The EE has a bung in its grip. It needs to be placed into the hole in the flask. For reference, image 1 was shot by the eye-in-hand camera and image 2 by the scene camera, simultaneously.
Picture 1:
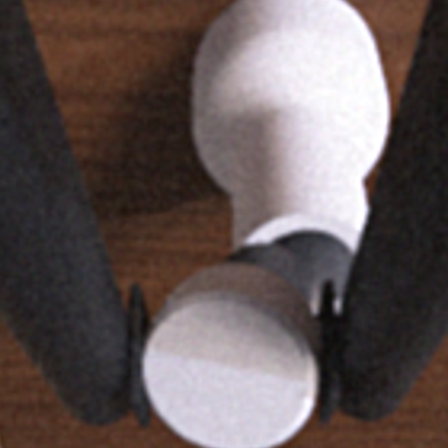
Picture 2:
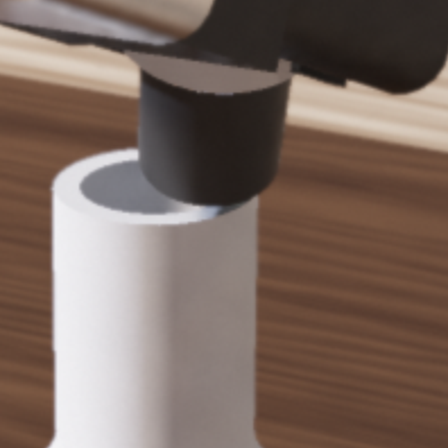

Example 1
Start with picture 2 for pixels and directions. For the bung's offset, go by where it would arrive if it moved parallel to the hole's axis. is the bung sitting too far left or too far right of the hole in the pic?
too far right

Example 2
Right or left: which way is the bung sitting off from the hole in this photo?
right

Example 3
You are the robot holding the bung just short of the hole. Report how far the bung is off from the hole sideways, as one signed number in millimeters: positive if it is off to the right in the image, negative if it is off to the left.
+6.6 mm

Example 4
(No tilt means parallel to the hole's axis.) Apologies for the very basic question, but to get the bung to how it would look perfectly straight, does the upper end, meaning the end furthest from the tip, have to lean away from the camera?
Yes

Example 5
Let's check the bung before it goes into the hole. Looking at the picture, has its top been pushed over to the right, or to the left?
Right

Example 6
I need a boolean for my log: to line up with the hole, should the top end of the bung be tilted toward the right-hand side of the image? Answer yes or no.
no

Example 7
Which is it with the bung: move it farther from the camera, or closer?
Move it farther from the camera, 3.5 mm.
